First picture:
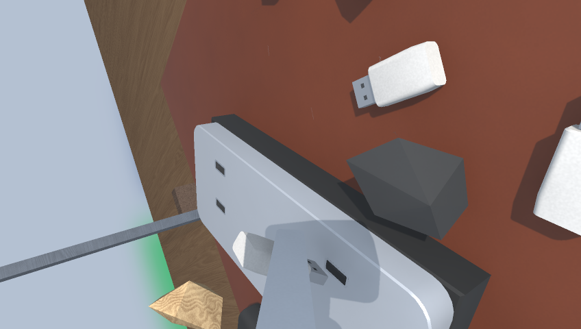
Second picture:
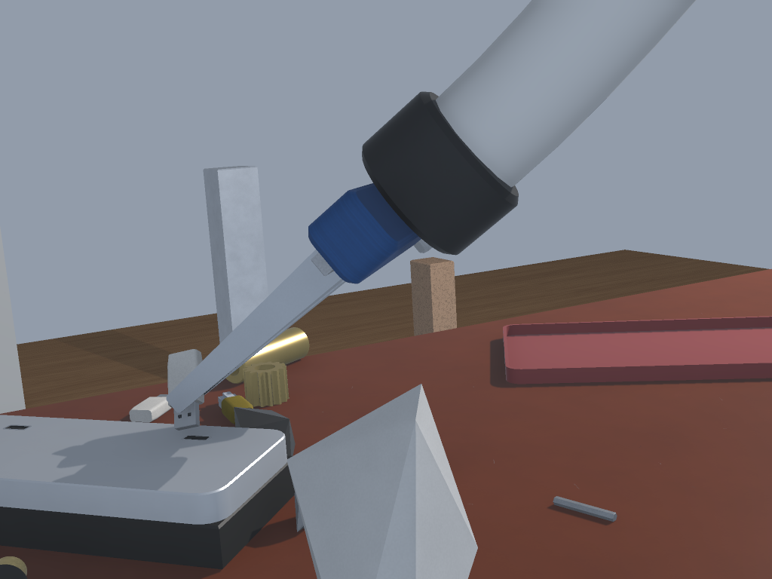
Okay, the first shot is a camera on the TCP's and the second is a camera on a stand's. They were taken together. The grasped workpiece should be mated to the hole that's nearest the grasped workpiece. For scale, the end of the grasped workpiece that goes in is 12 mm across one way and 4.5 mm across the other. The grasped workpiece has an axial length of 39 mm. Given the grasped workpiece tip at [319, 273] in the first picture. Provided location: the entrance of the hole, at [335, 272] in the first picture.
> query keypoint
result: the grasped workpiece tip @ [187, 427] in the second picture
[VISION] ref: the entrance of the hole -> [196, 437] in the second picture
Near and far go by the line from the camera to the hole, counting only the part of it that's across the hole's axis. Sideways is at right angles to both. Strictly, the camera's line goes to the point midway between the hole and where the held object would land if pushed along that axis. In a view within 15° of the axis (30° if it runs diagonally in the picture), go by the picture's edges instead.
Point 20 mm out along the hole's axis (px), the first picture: [298, 291]
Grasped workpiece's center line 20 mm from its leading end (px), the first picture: [283, 261]
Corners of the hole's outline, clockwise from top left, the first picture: [326, 259], [346, 277], [345, 286], [325, 268]
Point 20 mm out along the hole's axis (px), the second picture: [192, 399]
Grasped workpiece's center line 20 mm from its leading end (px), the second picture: [185, 389]
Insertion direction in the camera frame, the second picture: [0.06, 0.98, 0.18]
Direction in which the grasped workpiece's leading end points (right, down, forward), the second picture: [0.12, 0.90, -0.41]
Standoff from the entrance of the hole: 5.6 mm
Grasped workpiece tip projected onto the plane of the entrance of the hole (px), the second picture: [188, 438]
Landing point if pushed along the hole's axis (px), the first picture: [328, 268]

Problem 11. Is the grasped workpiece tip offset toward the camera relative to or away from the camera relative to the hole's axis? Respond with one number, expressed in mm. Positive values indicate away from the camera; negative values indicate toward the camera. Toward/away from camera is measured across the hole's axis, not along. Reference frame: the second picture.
1.3

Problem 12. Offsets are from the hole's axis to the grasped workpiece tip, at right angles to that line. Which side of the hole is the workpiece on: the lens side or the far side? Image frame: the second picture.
the far side

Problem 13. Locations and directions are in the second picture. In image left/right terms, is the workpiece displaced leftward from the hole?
Yes

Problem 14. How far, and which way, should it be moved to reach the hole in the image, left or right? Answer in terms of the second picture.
4.1 mm right

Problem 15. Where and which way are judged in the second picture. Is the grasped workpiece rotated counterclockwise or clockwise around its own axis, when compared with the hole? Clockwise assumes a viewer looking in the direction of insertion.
Counterclockwise

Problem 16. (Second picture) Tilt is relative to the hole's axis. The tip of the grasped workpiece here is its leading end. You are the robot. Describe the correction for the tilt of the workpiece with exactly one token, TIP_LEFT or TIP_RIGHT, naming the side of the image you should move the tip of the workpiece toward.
TIP_RIGHT

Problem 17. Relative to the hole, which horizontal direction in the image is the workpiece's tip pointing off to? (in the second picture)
Left

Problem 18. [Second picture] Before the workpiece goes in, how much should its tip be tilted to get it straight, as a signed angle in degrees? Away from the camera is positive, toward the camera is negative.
+34.7°

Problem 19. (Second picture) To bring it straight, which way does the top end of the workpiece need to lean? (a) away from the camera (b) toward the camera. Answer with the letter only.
b
